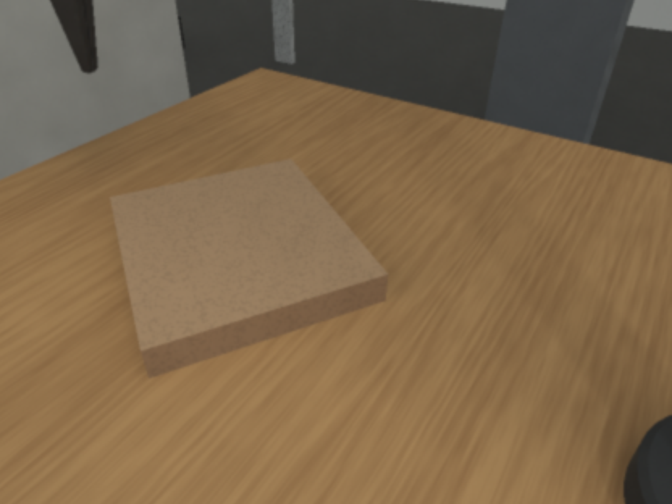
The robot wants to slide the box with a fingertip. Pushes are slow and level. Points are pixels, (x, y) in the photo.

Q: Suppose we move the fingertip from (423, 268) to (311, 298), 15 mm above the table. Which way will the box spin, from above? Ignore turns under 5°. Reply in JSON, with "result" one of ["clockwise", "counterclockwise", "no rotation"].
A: {"result": "clockwise"}
